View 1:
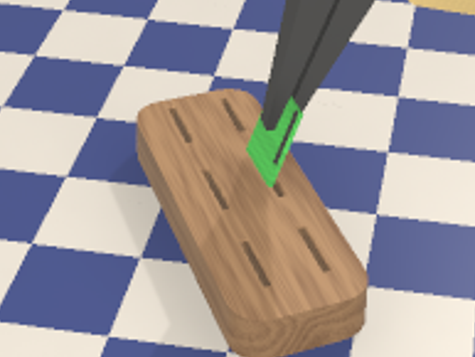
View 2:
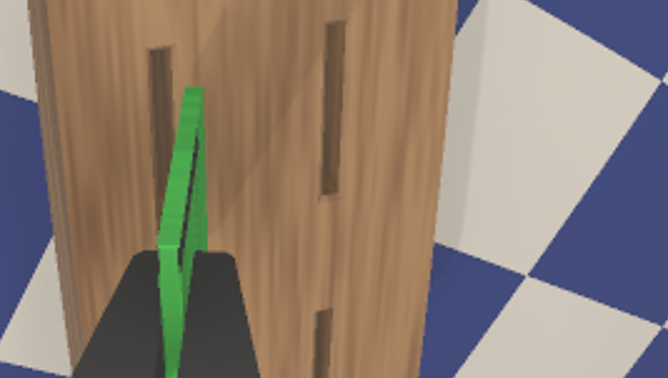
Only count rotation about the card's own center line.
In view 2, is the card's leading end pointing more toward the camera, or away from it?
away
